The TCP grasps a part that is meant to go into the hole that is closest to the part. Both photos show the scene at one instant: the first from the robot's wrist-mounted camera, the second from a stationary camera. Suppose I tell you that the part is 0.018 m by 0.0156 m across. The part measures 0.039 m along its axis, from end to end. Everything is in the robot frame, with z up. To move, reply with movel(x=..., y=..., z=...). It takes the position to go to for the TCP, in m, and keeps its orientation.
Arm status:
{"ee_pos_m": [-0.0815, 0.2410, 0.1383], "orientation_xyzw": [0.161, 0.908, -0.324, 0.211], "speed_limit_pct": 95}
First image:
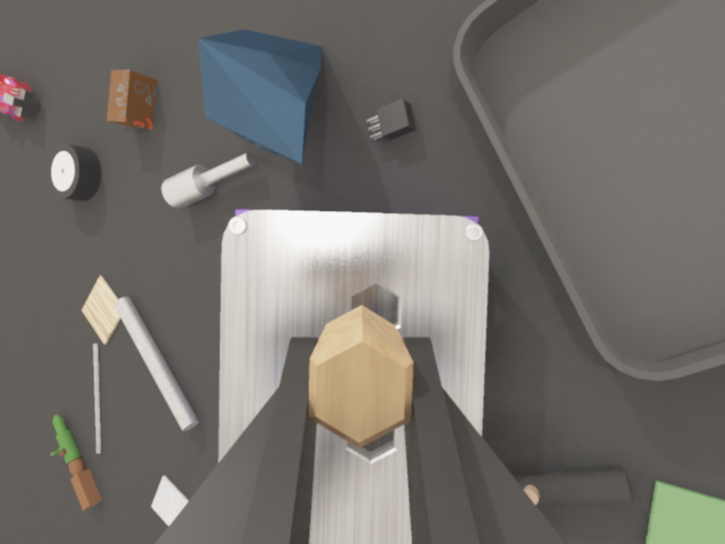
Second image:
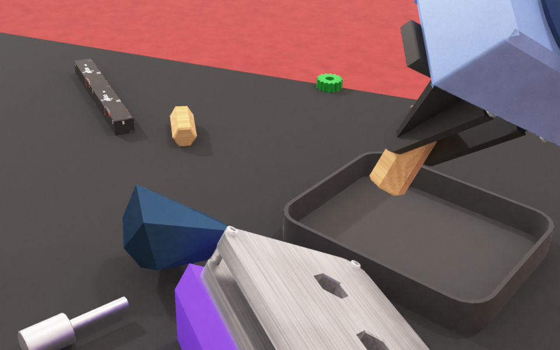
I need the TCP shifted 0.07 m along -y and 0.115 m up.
movel(x=-0.0815, y=0.1710, z=0.2533)
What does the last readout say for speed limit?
95%
